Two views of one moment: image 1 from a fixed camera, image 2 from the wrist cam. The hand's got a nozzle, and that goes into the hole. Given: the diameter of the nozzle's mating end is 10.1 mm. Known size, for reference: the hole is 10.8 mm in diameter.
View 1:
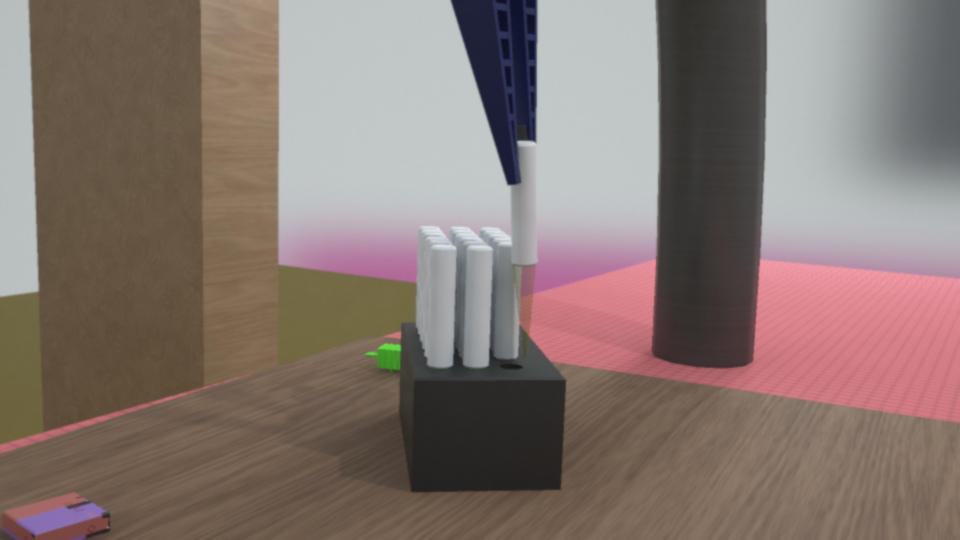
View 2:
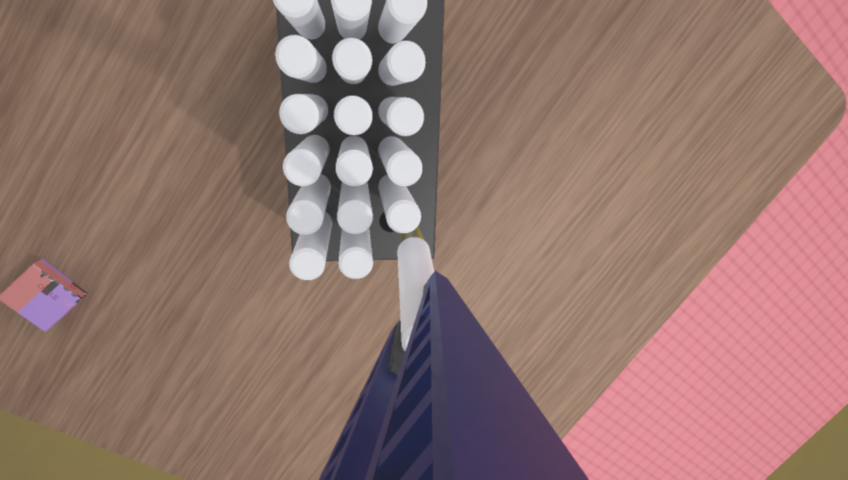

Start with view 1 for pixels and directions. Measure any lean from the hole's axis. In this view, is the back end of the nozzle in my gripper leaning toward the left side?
Yes
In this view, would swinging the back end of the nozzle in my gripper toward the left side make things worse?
Yes
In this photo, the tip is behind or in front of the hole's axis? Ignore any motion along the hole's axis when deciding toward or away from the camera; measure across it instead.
Behind
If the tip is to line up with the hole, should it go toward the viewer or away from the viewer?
Toward
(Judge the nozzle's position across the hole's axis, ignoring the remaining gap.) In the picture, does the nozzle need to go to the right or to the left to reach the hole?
It needs to go to the left.
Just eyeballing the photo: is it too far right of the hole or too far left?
It's too far right.
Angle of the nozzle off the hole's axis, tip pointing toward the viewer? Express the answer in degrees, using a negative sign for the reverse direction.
-7
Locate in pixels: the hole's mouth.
[511, 366]
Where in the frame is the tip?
[525, 356]
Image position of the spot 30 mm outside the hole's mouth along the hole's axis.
[513, 300]
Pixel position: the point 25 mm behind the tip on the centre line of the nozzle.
[524, 304]
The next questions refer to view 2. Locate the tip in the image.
[408, 209]
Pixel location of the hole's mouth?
[390, 221]
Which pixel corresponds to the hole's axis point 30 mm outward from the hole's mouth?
[396, 241]
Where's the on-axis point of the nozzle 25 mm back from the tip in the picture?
[411, 230]
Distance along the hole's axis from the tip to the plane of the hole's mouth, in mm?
3.1 mm
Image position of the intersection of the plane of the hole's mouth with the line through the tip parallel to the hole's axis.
[407, 207]
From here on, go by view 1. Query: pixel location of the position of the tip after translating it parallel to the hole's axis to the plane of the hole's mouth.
[525, 363]
